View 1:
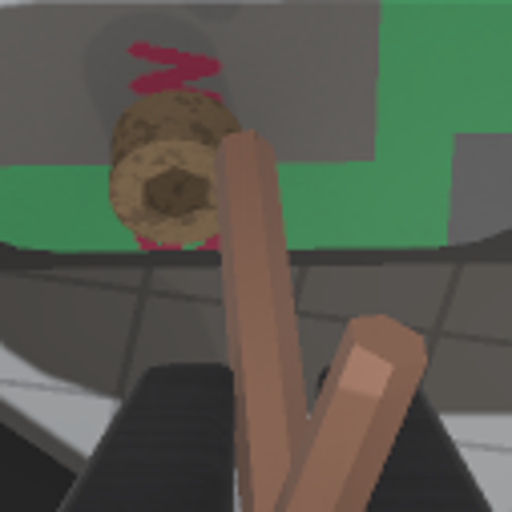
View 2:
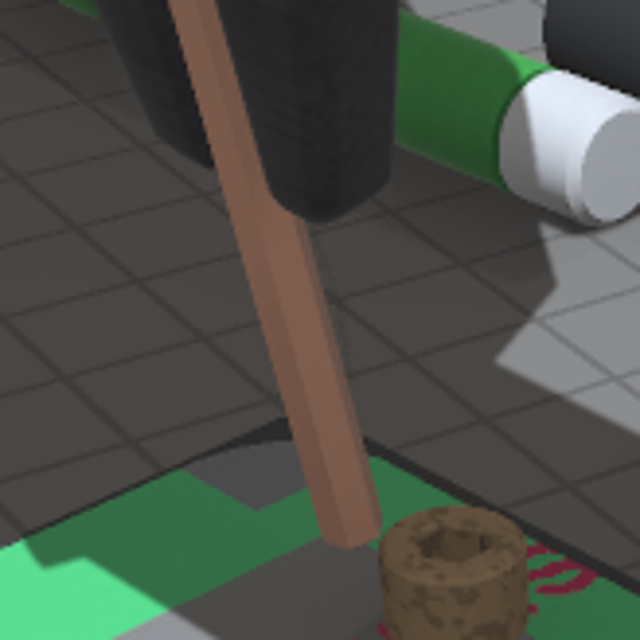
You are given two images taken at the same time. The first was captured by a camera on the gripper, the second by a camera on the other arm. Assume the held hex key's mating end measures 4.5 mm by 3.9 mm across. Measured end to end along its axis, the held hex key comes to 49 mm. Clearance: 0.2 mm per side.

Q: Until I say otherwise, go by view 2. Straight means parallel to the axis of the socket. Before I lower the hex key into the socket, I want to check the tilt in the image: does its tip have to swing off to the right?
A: No
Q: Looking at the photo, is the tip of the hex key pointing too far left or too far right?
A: It's pointing too far right.
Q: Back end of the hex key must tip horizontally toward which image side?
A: Right
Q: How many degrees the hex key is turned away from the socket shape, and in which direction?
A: 19° clockwise
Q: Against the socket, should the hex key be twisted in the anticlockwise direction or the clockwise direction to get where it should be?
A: anticlockwise
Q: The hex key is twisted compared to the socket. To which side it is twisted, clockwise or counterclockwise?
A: Clockwise
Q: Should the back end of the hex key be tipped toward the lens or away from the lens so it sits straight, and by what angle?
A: Away from the lens, 4°
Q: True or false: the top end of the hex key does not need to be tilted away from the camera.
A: False
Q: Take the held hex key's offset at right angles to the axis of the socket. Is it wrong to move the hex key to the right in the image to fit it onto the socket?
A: No
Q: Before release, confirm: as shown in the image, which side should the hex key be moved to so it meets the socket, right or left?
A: Right
